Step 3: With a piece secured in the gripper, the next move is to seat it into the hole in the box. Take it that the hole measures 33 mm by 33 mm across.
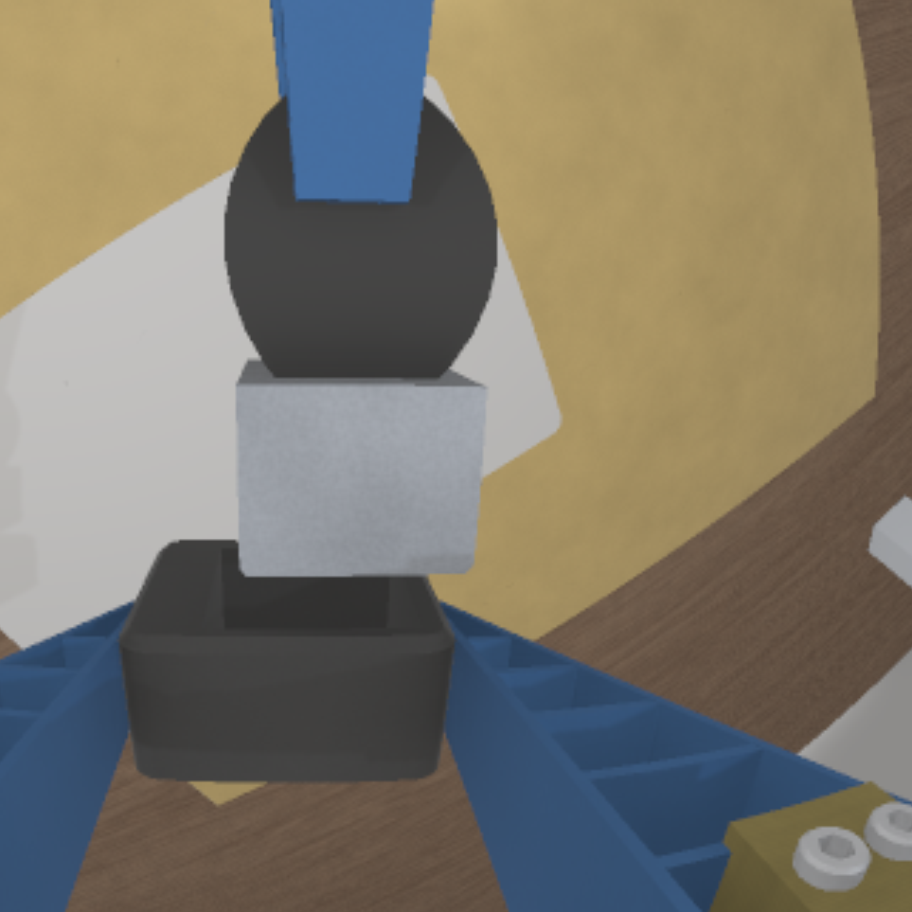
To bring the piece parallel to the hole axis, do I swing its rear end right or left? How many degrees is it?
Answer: 0°

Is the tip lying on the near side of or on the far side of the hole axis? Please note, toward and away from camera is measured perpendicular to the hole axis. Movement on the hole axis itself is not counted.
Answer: near side

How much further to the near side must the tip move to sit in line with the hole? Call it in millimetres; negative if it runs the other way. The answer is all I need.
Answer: -5.4

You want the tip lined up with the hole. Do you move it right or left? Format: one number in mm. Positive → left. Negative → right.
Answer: 6.0

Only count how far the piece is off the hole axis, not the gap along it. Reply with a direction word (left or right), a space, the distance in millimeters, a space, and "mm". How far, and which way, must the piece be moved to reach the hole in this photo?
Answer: left 6.0 mm

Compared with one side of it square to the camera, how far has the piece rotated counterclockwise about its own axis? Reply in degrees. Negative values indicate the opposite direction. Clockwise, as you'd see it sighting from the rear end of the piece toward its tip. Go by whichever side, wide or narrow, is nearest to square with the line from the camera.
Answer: 6
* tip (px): (347, 537)
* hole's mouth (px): (309, 583)
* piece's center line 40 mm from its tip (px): (352, 276)
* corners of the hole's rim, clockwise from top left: (221, 548), (391, 547), (422, 627), (201, 628)
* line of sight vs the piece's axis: 70°
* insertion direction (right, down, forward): [0.00, 0.96, 0.28]
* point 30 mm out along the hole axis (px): (311, 407)
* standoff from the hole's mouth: 10.5 mm
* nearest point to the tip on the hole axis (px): (310, 525)
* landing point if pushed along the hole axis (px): (345, 597)
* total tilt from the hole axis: 0°
